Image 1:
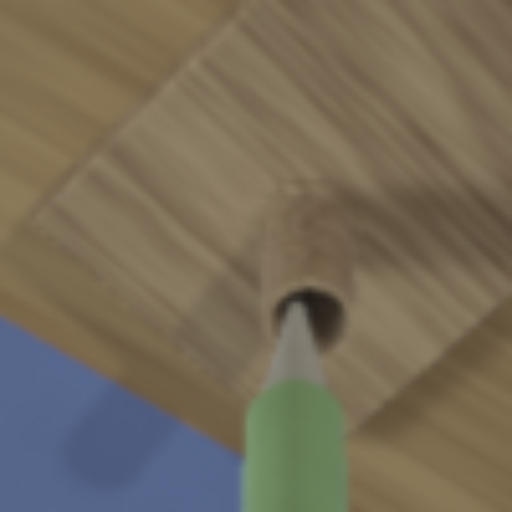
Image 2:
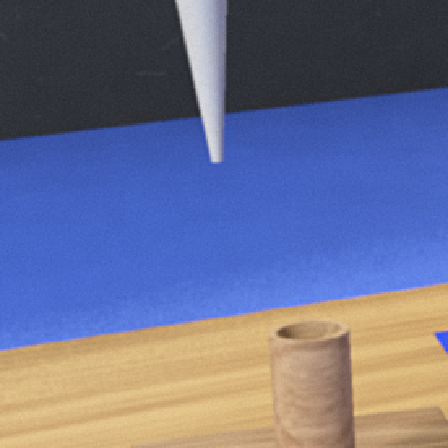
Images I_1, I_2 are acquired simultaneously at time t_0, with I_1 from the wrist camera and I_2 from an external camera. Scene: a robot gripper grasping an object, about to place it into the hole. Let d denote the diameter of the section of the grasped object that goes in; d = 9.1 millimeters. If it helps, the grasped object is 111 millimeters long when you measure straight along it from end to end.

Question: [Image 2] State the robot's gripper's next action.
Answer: Move the object 14 mm right and 9 mm toward the camera. Then guide it straight in.
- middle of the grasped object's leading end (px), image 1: x=296, y=308
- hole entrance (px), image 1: x=309, y=322
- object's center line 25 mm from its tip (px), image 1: x=295, y=395
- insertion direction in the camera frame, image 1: [0.02, -0.46, 0.89]
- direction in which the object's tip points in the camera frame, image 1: [0.02, -0.43, 0.90]
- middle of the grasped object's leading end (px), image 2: x=217, y=161
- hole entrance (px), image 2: x=308, y=330
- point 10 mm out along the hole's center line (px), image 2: x=305, y=273
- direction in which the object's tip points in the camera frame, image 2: [0.07, 0.99, 0.12]
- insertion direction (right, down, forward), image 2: [0.04, 0.99, 0.14]
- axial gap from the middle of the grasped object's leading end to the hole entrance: 29 mm
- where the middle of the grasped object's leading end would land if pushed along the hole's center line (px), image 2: x=228, y=323
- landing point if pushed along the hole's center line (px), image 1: x=296, y=219
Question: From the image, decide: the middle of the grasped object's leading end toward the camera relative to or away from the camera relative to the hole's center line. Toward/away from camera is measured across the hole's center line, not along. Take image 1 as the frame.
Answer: toward
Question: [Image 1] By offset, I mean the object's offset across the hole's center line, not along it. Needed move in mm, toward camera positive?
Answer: -16 mm
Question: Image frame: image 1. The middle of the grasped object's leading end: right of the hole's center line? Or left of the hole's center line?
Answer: left
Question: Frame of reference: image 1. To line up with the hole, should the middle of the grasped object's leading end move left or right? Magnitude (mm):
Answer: 2 mm right
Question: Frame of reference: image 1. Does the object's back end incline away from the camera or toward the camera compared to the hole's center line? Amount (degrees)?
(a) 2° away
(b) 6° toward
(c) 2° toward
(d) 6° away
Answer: c
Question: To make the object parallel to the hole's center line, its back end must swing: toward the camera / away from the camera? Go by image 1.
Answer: away
